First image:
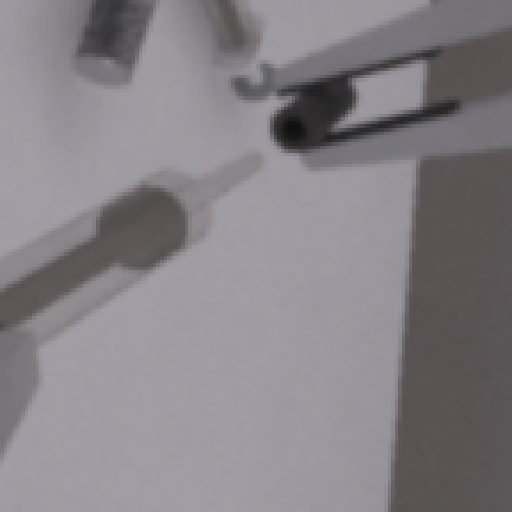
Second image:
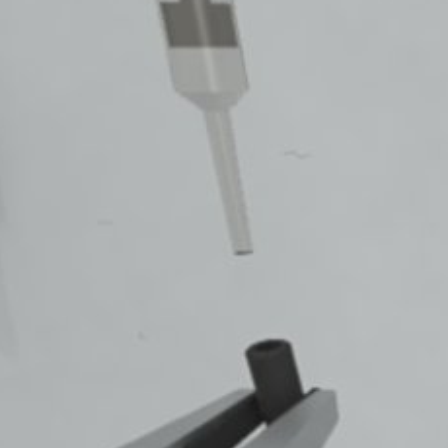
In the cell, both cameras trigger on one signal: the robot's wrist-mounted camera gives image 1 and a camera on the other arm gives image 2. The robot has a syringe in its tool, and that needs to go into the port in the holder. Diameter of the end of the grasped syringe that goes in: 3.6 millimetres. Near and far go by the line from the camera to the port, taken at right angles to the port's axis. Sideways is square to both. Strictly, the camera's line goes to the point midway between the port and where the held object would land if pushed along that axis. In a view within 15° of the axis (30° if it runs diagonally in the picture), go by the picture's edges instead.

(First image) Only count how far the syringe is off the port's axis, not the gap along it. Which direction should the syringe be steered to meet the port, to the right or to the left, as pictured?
It should be steered to the right.
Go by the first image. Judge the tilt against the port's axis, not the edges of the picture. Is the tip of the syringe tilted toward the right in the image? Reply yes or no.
yes
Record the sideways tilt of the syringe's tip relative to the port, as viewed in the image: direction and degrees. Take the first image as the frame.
Right, 6.1°
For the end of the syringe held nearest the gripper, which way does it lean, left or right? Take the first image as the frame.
left
